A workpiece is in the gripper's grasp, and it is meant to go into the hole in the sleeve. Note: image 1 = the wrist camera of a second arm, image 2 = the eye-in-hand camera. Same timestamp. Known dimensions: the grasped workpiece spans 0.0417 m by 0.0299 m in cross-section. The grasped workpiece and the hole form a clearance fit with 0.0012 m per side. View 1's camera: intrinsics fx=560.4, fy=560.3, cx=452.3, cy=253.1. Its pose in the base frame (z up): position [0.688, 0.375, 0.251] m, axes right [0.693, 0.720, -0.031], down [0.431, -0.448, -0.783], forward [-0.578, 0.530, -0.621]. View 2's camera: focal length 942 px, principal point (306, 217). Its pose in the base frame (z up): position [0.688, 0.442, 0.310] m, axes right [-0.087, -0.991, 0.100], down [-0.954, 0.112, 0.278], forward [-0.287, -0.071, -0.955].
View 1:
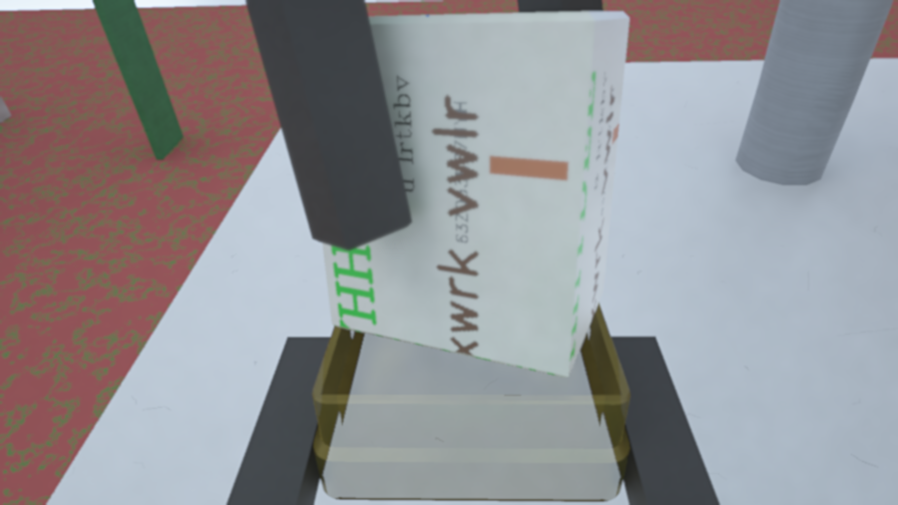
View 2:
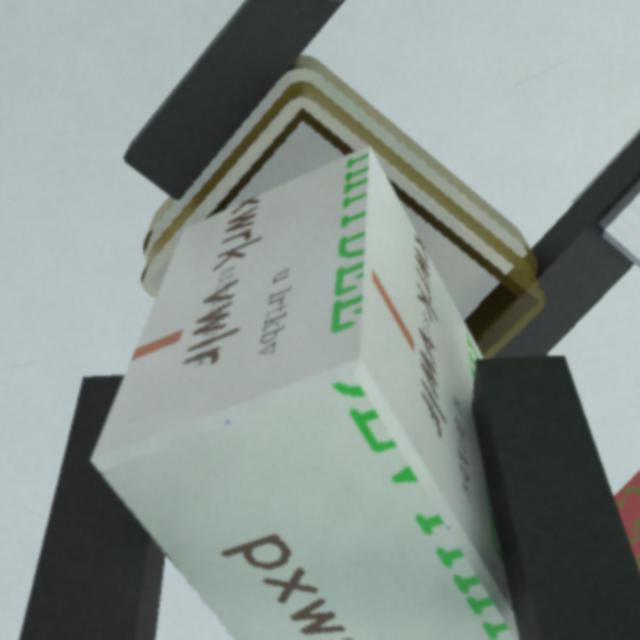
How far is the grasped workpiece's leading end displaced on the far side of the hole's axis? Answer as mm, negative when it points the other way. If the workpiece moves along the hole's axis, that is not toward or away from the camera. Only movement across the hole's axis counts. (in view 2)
-1
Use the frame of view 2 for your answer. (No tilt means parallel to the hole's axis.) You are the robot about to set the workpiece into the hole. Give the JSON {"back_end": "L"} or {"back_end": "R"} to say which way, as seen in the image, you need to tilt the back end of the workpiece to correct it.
{"back_end": "R"}
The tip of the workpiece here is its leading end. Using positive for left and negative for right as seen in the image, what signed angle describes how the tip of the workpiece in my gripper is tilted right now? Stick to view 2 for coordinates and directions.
-5.4°
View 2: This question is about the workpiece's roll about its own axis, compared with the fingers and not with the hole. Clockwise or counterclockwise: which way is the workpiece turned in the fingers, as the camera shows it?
counterclockwise
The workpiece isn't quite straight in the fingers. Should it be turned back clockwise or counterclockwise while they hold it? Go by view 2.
It should be turned back clockwise, 25.3 degrees.
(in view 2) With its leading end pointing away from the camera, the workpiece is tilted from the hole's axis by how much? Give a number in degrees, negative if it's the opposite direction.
-5.5
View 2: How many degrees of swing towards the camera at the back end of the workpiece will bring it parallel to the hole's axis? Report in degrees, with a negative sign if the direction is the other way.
5.5
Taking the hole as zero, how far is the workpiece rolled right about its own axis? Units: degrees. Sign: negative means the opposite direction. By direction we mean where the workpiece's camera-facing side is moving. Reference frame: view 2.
22.0
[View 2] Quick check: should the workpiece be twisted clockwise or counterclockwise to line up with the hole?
counterclockwise
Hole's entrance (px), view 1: (469, 324)
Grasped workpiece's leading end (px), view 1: (473, 311)
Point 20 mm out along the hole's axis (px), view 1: (469, 230)
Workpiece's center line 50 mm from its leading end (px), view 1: (472, 17)
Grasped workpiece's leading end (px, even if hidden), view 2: (341, 298)
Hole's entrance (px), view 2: (344, 292)
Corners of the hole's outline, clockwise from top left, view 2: (302, 124), (521, 303), (381, 438), (165, 281)
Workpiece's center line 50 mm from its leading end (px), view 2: (319, 560)
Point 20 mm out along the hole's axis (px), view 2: (351, 359)
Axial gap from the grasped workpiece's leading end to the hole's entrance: 3 mm
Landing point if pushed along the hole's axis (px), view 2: (340, 289)
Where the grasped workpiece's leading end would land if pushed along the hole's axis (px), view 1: (473, 324)
